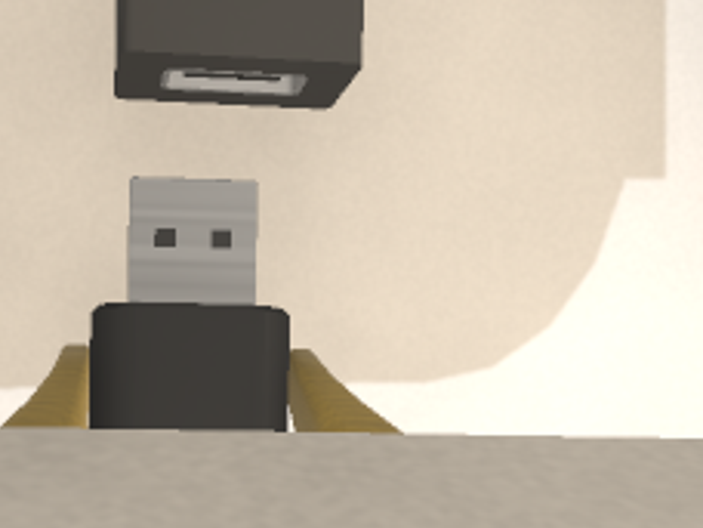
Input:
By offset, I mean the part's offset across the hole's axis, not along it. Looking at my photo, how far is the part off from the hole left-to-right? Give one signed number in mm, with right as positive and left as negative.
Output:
-4 mm

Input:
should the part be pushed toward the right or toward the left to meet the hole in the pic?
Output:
toward the right

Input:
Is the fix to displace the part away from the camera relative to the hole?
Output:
Yes

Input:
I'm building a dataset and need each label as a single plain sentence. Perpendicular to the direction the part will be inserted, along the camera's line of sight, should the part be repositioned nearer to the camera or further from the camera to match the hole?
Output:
It should be repositioned further from the camera.

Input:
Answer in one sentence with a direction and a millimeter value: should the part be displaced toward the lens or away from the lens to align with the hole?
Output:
It should be displaced 3 mm away from the lens.
